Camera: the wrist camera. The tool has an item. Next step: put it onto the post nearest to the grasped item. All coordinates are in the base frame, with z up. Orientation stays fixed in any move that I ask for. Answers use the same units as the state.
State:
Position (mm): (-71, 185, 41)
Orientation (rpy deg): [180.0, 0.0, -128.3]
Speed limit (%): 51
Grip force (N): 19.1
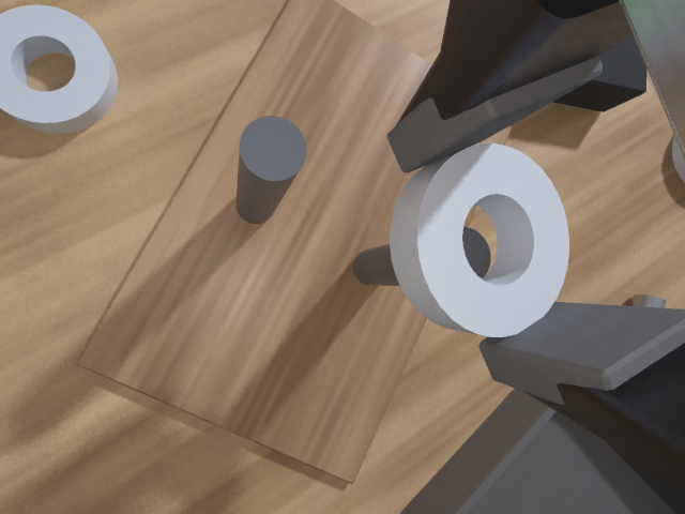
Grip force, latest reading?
19.1 N

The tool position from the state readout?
(-71, 185, 41)

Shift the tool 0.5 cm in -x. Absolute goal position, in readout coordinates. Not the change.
(-76, 185, 41)
